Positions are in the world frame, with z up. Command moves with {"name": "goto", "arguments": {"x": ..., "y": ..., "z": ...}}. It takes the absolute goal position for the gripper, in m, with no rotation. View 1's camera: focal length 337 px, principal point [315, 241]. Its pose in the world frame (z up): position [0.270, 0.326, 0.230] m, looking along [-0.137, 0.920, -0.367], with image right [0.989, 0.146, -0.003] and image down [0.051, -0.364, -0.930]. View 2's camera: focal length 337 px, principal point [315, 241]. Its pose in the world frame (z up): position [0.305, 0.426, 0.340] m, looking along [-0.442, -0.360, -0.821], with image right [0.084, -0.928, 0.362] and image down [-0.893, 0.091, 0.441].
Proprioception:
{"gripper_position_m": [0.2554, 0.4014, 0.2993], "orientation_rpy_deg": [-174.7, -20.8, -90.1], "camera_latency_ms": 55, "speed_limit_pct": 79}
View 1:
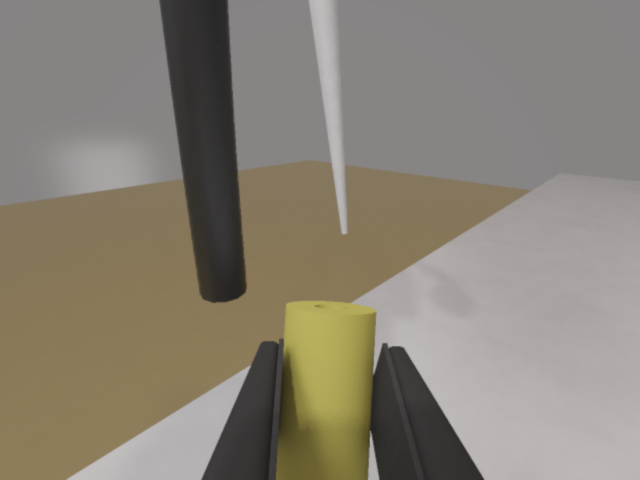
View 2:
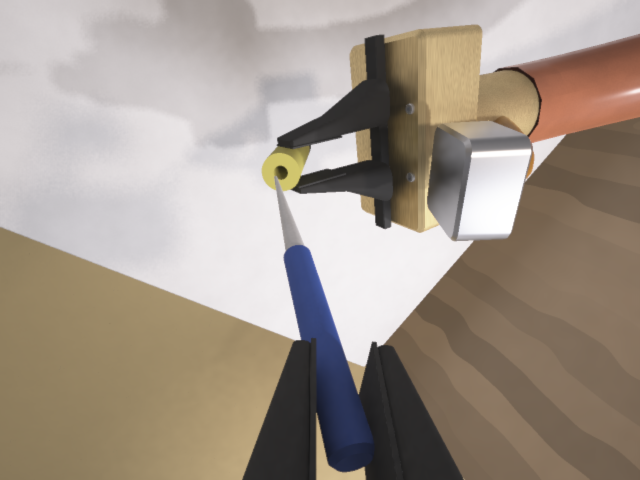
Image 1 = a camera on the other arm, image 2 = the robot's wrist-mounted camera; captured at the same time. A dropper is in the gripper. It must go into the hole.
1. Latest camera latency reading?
55 ms
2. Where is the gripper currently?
[0.2554, 0.4014, 0.2993]
